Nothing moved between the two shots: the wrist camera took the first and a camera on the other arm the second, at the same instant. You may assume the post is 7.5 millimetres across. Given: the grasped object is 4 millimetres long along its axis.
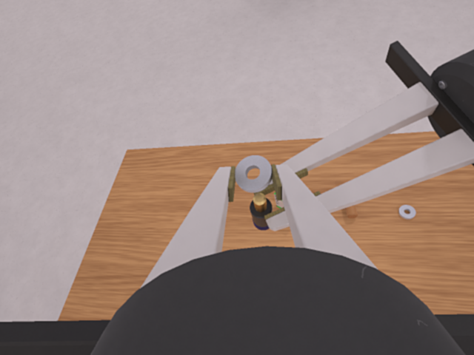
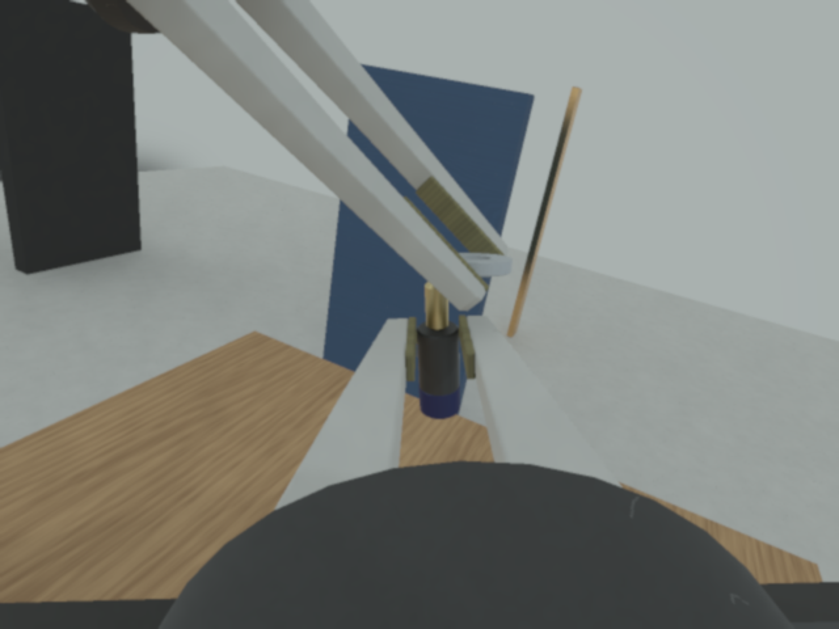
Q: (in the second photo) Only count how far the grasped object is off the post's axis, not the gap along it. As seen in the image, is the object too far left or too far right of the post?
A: Too far right
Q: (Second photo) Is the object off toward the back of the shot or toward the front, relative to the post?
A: Toward the front
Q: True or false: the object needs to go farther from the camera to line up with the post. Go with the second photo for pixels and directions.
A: True
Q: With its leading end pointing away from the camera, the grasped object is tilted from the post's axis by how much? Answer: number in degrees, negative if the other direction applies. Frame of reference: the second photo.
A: -10
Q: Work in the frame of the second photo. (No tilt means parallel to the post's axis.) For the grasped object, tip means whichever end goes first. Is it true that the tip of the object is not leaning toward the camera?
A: No
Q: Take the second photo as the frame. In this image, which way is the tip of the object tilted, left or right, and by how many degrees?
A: Left, 3 degrees
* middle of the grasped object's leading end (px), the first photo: [254, 175]
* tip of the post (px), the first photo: [259, 198]
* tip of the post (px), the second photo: [436, 281]
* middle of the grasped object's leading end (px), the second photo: [476, 270]
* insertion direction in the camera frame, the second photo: [0.04, 0.91, 0.42]
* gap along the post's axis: 4.2 mm
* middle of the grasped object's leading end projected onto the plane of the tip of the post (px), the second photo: [476, 283]
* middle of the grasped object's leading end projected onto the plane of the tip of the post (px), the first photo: [255, 178]
